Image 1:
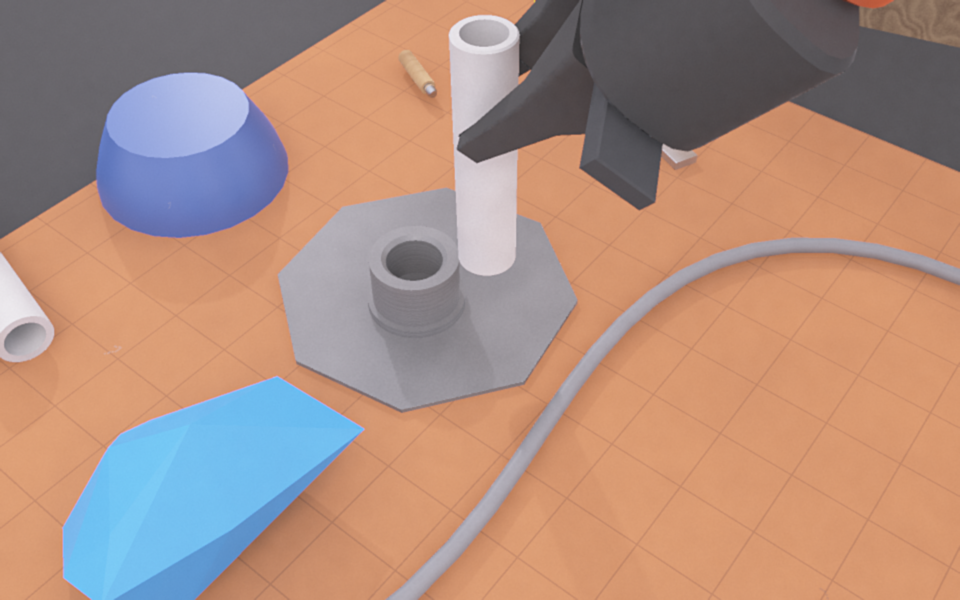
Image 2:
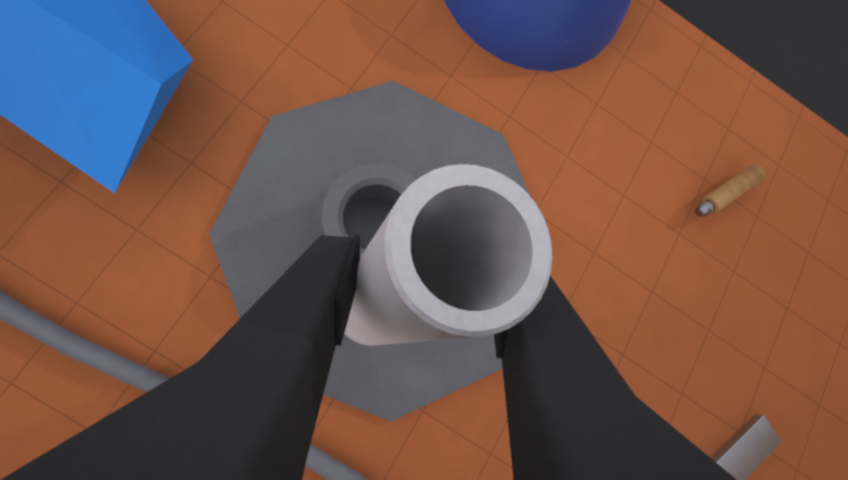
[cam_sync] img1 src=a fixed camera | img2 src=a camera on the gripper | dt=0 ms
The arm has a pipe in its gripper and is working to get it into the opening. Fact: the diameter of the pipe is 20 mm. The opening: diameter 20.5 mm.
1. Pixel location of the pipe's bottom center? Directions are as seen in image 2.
[371, 307]

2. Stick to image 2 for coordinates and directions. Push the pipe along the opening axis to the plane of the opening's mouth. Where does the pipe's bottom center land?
[369, 308]

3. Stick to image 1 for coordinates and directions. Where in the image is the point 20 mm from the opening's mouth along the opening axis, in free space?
[411, 215]

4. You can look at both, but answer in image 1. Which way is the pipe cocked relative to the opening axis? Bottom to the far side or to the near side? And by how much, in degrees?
1 degree to the near side

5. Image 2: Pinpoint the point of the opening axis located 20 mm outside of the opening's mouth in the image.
[389, 199]

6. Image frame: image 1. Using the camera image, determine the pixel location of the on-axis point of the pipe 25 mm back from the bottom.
[486, 200]

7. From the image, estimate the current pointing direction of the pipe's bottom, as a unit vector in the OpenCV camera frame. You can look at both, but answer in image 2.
[-0.22, 0.22, 0.95]

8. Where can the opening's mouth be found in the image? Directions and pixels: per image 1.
[414, 257]

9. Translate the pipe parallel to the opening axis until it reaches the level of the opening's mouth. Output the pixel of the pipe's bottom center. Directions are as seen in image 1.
[486, 267]

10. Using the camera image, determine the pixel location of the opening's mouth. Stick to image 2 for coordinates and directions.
[378, 216]

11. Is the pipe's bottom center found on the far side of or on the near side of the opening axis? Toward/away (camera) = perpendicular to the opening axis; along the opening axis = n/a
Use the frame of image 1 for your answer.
near side

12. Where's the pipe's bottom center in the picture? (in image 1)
[487, 255]

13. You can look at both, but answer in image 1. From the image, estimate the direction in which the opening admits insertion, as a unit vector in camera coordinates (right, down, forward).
[-0.01, 0.67, 0.74]

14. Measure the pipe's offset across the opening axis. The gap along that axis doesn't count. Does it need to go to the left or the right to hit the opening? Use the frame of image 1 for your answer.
left

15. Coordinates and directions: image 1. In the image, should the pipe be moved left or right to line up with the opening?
Left

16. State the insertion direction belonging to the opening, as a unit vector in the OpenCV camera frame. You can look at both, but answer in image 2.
[-0.21, 0.20, 0.96]

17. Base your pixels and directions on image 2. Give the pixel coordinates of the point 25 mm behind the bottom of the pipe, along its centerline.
[386, 298]

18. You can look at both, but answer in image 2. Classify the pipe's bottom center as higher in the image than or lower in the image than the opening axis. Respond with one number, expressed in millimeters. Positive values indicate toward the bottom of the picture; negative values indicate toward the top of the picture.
+26.4

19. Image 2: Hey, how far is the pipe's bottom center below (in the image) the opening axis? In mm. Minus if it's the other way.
+26.4
